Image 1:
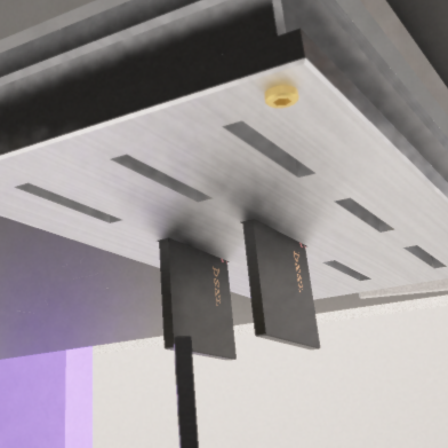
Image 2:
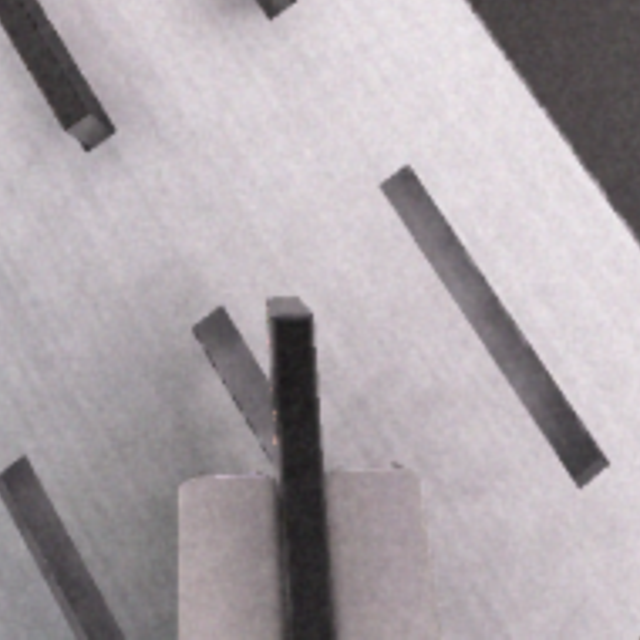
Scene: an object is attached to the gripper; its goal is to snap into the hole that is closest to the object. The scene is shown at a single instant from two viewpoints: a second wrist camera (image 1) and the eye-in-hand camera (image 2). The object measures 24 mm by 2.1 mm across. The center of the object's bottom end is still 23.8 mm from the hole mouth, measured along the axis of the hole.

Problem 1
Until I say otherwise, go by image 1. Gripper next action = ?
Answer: Turn the object 31° counterclockwise, as seen from its tail end. Move the object 0.09 cm left. Then slide it straight in.
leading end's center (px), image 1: (181, 349)
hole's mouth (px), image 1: (165, 180)
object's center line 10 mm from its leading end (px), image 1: (187, 433)
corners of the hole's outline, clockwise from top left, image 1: (109, 159), (126, 154), (213, 198), (197, 202)
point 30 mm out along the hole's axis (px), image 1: (177, 400)
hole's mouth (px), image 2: (300, 472)
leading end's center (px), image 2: (294, 513)
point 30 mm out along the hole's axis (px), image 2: (313, 533)
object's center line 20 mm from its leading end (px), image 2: (303, 568)
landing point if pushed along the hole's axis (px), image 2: (287, 468)
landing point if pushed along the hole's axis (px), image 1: (171, 180)
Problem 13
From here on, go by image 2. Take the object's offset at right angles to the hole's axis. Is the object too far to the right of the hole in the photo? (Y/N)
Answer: N
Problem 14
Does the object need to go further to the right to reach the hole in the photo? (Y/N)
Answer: Y
